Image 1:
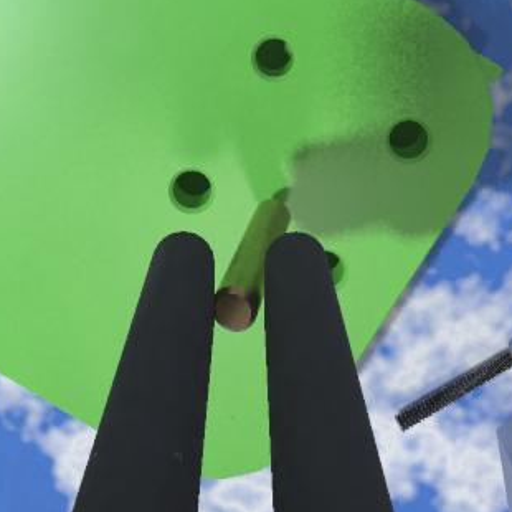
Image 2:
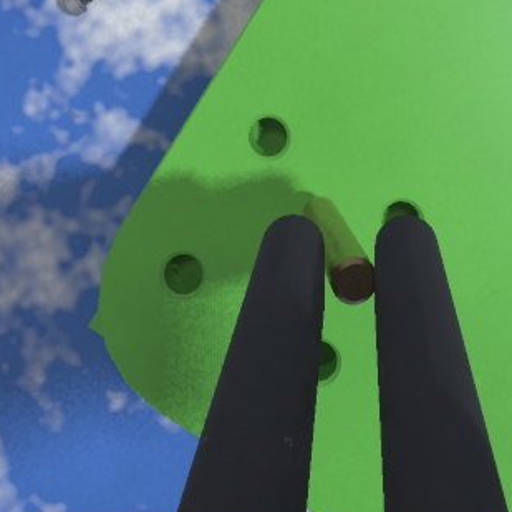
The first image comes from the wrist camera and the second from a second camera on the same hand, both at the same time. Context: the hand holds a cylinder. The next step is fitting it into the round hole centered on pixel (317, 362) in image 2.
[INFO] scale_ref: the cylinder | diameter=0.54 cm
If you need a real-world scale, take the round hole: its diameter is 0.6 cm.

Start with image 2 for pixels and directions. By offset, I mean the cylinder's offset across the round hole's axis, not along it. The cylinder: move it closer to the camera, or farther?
Farther
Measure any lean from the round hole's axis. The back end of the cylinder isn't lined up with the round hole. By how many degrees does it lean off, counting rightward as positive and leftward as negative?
+10°
